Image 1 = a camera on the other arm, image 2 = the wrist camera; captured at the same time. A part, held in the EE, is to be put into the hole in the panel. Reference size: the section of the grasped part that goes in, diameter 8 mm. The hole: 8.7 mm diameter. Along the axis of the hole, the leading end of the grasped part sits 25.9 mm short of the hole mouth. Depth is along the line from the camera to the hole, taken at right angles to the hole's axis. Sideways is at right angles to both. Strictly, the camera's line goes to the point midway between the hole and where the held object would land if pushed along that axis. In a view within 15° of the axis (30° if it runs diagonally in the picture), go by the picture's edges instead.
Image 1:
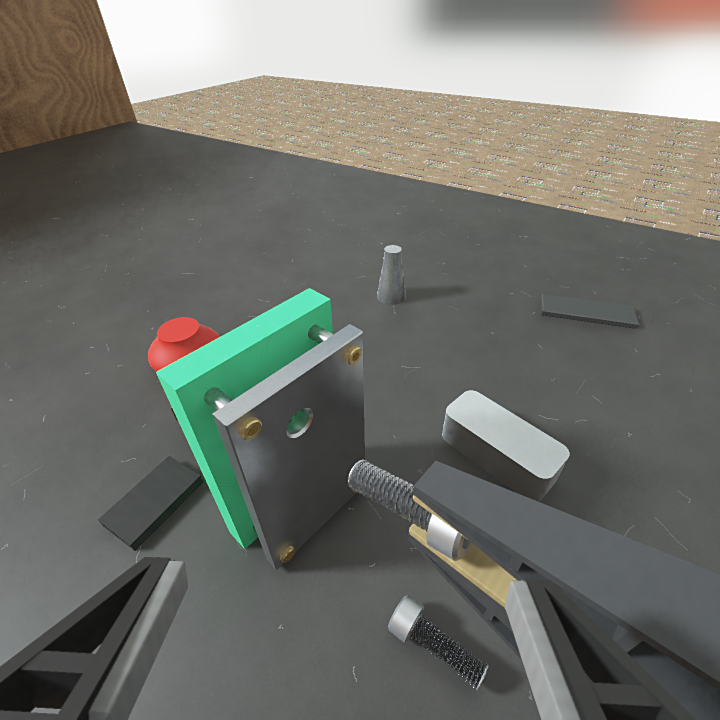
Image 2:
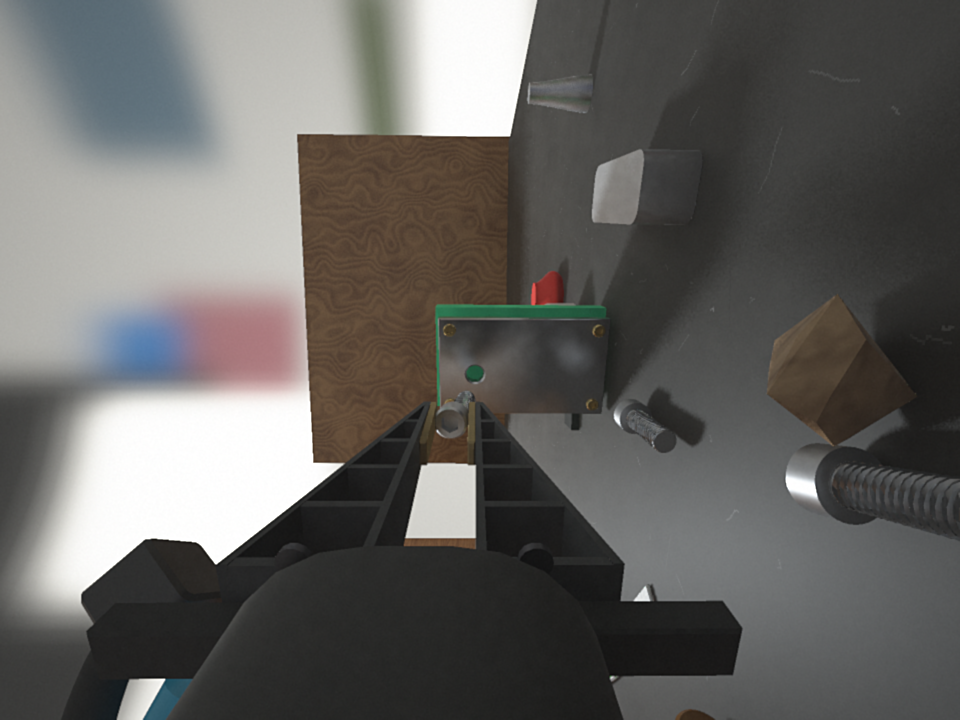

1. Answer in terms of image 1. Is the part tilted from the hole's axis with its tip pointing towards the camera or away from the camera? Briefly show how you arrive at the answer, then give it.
If it were straight, the part would be seen about 67° from end-on
It's seen about 60° from end-on
Its tail end leans 67 - 60 = 7° towards the camera, so its tip points away from the camera
So: away
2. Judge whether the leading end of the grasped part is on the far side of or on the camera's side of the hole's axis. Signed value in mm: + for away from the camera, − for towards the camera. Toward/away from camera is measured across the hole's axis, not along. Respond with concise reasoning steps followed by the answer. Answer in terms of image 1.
Image 1: tip at (357, 473), hole at (300, 423)
Image 2: tip at (466, 399), hole at (475, 374)
Let g be the gap along the axis, d the offset away from image 1's camera, and s the offset downward in image 1
s ≈ 1.1 mm
In image 1 it looks 19.3 mm out along the axis: 0.84 g + 0.54 d = 19.3
In image 2 it looks -3.5 mm across the axis (right is positive): 0.9 d + 0.43 s = -3.5
Solving: g = 25.8 mm, d = -4.4 mm
So: -4.4
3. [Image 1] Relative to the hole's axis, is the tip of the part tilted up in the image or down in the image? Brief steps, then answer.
Tip at (357, 473)
20 mm back along its center line: (425, 510)
If it were straight, that would be at (421, 524)
The difference has a component of 13.2 px up in the image
At about 4.51 px/mm, that's 13.2 / 4.51 = 2.9 mm
Its tail end leans asin(2.9 / 20) = 8° that way, so its tip points down in the image
So: down
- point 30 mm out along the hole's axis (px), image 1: (377, 483)
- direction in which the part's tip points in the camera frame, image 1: [-0.77, -0.26, 0.59]
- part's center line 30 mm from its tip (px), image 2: (450, 422)
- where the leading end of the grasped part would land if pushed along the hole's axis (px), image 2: (467, 379)
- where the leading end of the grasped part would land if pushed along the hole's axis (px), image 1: (291, 420)
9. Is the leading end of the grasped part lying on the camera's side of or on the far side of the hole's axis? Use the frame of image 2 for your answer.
far side
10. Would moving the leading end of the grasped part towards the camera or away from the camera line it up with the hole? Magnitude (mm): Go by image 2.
towards, 3.0 mm
